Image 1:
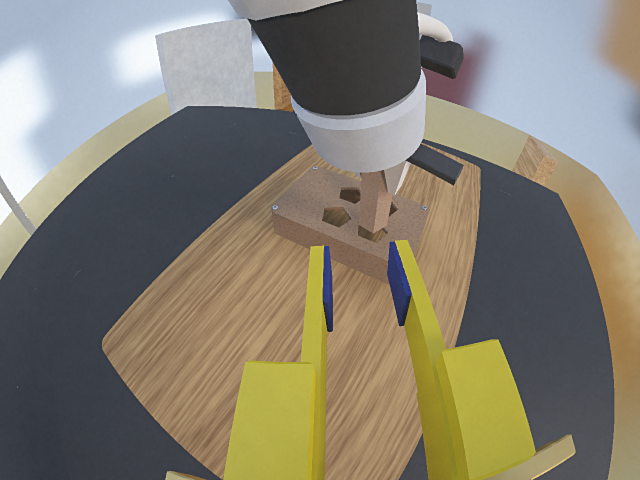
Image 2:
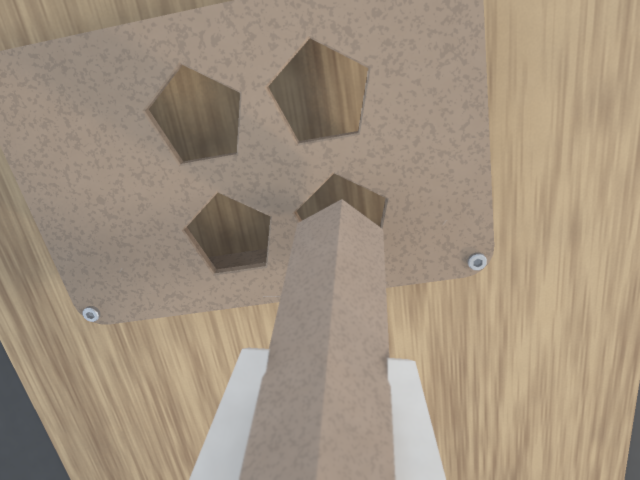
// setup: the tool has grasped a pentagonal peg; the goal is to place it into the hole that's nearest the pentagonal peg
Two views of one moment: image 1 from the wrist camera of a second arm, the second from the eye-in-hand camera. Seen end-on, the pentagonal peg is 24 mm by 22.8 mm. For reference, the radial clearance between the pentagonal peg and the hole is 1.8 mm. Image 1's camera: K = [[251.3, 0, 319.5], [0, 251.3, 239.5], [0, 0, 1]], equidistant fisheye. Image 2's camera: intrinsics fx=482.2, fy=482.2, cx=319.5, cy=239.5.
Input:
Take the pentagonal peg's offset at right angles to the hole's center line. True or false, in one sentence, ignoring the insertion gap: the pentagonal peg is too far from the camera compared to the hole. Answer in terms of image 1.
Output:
False, it is not too far from the camera.
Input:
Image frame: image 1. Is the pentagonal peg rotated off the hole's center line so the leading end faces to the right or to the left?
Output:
right
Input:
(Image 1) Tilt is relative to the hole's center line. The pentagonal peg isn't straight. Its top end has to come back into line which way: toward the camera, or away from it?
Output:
away
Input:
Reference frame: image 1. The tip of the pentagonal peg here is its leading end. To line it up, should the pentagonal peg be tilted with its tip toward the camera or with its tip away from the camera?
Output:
Tilt it 8° with its tip toward the camera.
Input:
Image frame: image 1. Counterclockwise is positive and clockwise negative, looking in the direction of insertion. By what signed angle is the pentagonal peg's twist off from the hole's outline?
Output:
-13°
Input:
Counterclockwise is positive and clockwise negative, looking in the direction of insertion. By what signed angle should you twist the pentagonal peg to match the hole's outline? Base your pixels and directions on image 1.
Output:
+13°
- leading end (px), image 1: [372, 221]
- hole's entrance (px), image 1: [371, 230]
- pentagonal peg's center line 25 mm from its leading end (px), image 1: [375, 202]
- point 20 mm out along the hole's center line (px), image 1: [375, 214]
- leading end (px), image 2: [339, 238]
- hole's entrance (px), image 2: [342, 220]
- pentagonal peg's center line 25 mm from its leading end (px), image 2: [334, 295]
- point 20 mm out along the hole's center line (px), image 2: [341, 248]
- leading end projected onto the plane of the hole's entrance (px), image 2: [340, 223]
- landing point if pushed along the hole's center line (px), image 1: [370, 230]
